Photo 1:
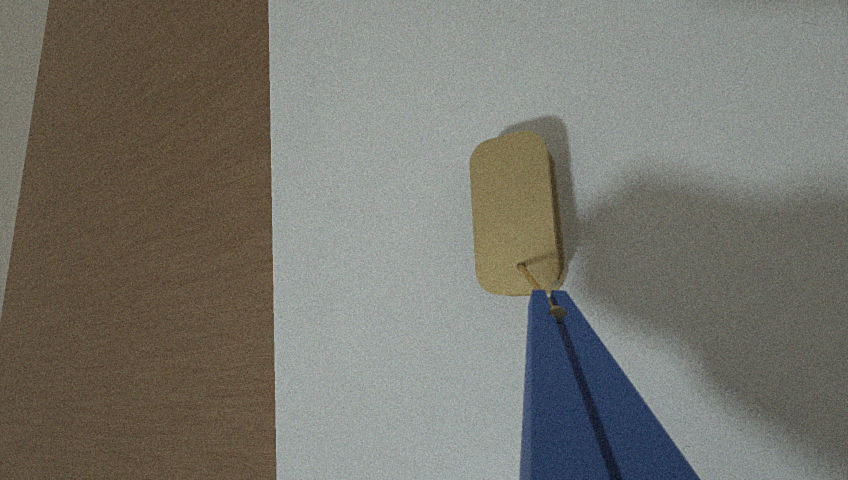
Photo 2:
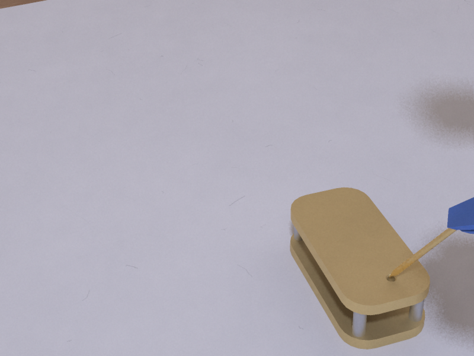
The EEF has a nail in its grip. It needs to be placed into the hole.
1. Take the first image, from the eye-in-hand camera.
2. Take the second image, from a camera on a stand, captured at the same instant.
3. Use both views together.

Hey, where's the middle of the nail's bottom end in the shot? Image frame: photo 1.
(520, 265)

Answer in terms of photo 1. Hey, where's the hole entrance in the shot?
(521, 266)

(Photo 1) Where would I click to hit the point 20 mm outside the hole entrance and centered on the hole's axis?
(507, 260)

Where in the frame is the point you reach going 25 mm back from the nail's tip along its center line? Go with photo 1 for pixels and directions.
(534, 285)

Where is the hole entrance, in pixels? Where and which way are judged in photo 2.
(391, 277)

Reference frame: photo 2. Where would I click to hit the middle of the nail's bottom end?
(389, 277)

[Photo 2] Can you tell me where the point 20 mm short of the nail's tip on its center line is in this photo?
(423, 251)

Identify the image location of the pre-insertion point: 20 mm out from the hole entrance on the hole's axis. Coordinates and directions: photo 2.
(395, 236)

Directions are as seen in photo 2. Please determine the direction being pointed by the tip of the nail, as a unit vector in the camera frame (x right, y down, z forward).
[-0.48, 0.54, 0.69]

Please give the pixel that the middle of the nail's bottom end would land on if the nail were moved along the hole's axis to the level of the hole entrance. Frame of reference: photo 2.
(389, 277)

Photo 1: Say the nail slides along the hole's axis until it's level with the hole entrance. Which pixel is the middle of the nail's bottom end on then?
(520, 265)

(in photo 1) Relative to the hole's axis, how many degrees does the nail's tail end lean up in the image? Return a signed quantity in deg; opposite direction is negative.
-11

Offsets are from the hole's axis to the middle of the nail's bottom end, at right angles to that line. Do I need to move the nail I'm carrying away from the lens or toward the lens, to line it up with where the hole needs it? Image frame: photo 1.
I need to move it toward the lens.

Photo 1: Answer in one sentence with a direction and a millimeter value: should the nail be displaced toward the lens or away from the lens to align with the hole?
It should be displaced 1 mm toward the lens.

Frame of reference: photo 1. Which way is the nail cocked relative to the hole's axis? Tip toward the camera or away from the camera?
Away

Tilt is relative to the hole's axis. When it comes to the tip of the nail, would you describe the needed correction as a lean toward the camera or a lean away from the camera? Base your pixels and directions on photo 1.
Toward

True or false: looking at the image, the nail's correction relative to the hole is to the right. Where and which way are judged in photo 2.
True

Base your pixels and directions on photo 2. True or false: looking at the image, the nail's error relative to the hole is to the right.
False

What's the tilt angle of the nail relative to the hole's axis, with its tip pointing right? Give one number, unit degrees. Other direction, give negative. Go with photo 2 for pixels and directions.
-33

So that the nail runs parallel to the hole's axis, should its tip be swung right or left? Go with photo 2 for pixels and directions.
Right
